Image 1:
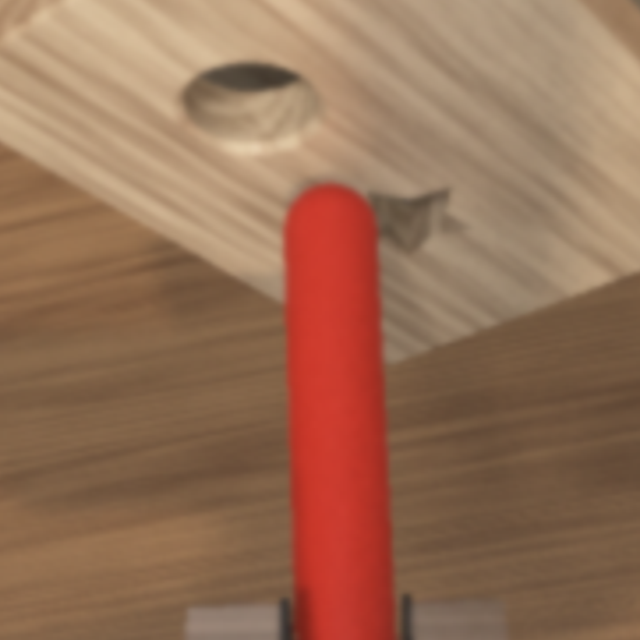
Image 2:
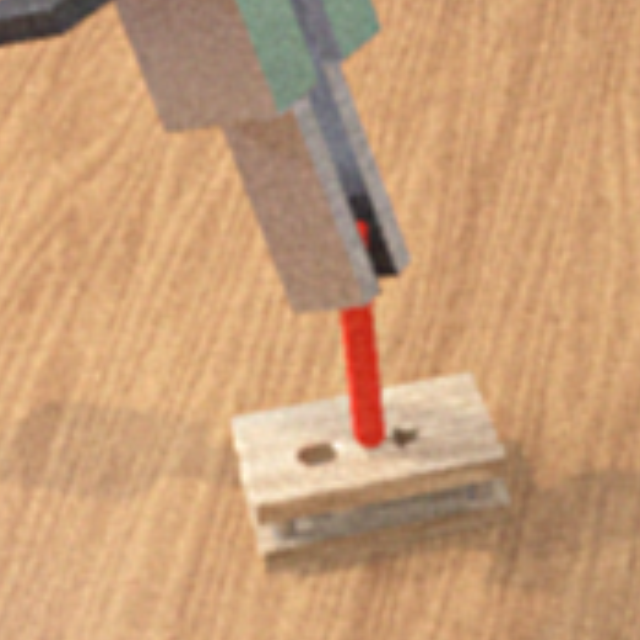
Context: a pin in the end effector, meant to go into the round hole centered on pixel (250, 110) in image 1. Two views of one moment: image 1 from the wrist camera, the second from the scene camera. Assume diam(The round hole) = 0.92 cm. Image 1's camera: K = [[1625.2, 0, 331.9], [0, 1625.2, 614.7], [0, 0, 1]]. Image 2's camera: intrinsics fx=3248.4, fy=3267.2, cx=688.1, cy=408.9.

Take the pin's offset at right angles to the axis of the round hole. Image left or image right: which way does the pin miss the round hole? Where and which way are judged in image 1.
Image right
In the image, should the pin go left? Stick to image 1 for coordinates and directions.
Yes
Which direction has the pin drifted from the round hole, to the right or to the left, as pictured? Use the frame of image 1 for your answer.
It has drifted to the right.
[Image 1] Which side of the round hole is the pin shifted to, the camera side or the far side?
The far side, 9.4 mm.
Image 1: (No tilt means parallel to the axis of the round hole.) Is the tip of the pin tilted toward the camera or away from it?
toward
